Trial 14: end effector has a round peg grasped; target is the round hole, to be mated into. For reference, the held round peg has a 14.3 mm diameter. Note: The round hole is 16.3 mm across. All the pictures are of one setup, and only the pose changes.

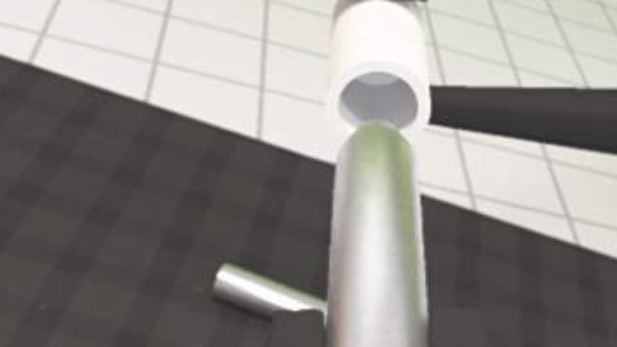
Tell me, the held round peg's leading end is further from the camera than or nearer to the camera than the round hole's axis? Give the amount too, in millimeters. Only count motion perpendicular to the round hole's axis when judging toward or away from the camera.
Nearer, 4.3 mm

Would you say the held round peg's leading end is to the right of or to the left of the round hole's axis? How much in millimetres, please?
Left, 0.3 mm

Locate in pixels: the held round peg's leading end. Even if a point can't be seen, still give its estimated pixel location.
(376, 139)

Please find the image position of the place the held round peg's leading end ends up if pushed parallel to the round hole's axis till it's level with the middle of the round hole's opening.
(376, 89)

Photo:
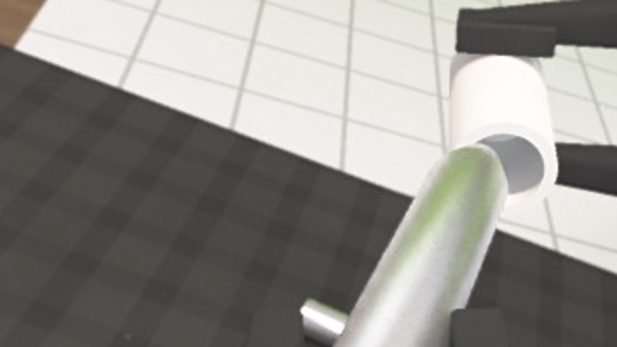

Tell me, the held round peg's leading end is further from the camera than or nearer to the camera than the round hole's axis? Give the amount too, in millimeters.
Nearer, 6.9 mm

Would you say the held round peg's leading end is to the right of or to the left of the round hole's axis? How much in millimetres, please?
Left, 4.5 mm

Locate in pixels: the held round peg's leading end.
(478, 164)

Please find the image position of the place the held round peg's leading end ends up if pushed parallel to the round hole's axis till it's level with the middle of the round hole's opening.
(477, 140)

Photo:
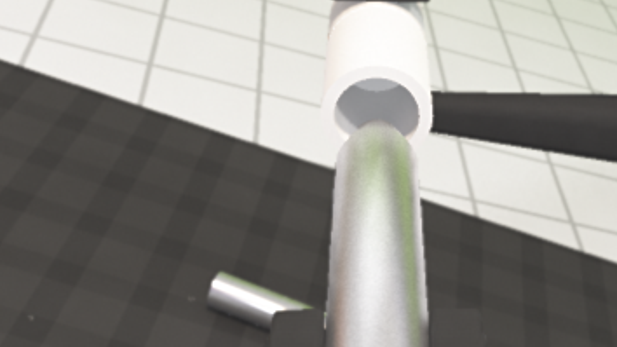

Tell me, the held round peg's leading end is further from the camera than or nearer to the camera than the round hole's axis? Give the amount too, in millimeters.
0.0 mm

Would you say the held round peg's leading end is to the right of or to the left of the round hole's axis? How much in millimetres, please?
0.0 mm

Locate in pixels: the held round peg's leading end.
(376, 139)

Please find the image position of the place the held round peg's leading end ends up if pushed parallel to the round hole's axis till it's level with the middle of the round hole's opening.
(376, 116)

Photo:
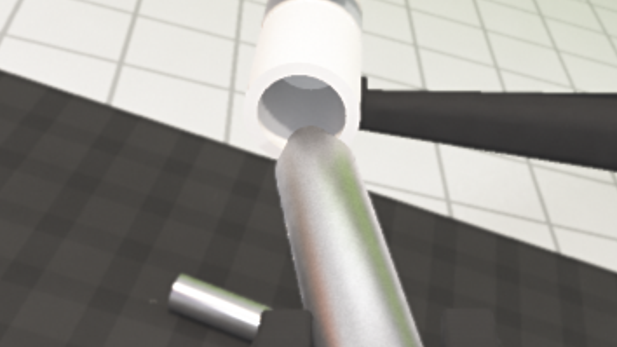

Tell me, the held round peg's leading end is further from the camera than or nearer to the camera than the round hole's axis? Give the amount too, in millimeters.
Further, 4.0 mm

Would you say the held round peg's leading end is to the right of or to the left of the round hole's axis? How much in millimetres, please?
Right, 2.0 mm

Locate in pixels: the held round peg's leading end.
(309, 146)

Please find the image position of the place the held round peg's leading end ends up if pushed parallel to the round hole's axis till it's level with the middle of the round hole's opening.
(310, 135)

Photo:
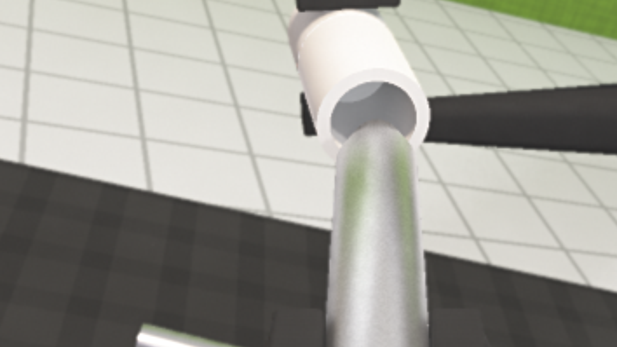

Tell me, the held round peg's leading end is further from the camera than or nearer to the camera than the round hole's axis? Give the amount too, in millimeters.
Further, 1.7 mm

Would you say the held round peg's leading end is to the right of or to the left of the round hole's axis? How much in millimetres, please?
Left, 0.8 mm

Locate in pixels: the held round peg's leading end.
(376, 139)

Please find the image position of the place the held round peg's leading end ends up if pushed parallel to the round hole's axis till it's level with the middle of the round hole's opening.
(373, 130)

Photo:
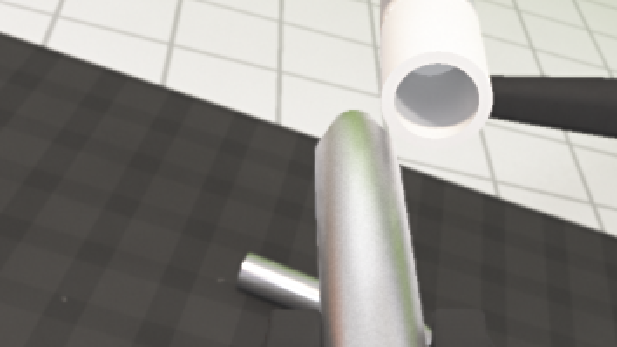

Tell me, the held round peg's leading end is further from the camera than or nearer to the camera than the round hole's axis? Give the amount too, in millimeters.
Nearer, 0.9 mm

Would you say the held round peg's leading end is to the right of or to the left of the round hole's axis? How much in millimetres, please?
Left, 15.5 mm

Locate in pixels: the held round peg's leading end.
(353, 130)

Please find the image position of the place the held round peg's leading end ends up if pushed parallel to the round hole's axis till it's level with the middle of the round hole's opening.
(354, 100)

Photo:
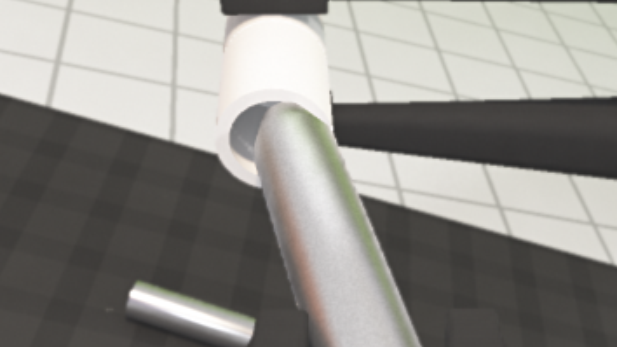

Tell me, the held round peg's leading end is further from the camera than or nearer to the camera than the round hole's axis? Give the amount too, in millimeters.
Nearer, 4.4 mm

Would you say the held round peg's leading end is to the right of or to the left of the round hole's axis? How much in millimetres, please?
Right, 1.8 mm

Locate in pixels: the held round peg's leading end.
(284, 122)

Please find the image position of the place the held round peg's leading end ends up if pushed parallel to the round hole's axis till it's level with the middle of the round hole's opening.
(284, 119)

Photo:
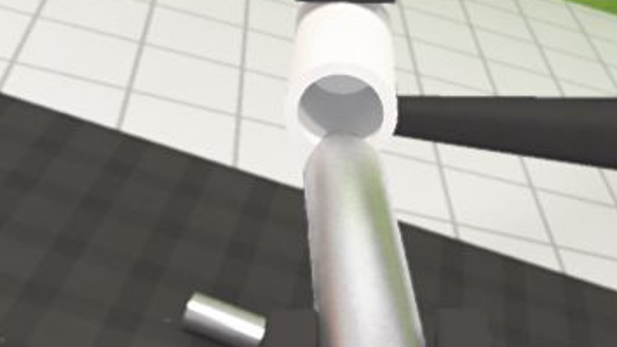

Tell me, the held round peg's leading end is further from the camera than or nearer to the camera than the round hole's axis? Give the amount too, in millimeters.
Further, 3.5 mm

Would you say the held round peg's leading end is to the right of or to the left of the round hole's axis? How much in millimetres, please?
Right, 0.3 mm

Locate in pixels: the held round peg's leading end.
(340, 149)

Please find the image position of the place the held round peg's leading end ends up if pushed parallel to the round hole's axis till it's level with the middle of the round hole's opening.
(341, 131)
